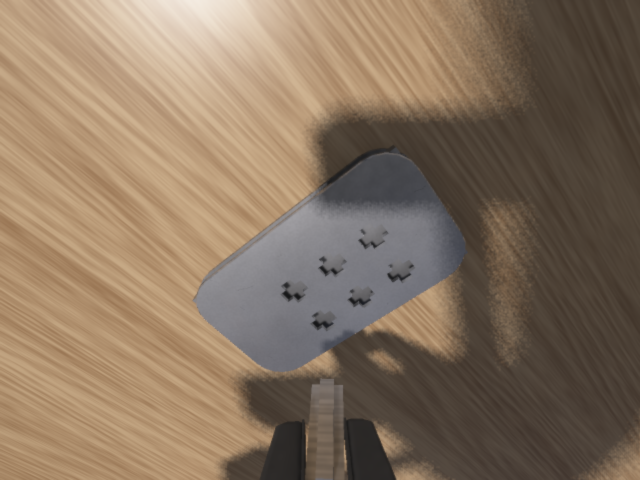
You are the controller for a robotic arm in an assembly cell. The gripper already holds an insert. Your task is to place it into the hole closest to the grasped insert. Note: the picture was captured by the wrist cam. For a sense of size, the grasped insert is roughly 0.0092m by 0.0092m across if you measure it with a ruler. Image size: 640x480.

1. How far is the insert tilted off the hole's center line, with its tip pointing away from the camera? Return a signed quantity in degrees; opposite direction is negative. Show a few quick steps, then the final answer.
Tip at [327, 389]
20 mm back along its center line: [325, 457]
If it were straight, that would be at [331, 454]
The difference has a component of 2.2 px further from the camera
At about 2.5 px/mm, that's 2.2 / 2.5 = 0.9 mm
Its tail end leans asin(0.9 / 20) = 3° that way, so its tip points nearer to the camera
Final answer: -3
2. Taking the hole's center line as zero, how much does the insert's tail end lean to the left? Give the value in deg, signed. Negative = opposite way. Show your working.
Tip at [327, 389]
20 mm back along its center line: [325, 457]
If it were straight, that would be at [331, 454]
The difference has a component of 6.1 px to the left
At about 3.99 px/mm, that's 6.1 / 3.99 = 1.5 mm
Its tail end leans asin(1.5 / 20) = 4° that way, so its tip points to the right
Final answer: +4
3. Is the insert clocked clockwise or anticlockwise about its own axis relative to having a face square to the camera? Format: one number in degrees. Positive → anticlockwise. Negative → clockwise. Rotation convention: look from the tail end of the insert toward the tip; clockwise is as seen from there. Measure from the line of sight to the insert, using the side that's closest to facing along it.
+3
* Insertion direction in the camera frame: [-0.02, -0.44, 0.90]
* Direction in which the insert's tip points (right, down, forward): [0.05, -0.48, 0.87]
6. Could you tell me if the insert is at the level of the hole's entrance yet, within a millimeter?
No
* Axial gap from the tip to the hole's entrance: 32.2 mm
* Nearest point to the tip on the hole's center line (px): [327, 389]
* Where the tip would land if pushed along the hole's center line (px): [323, 320]
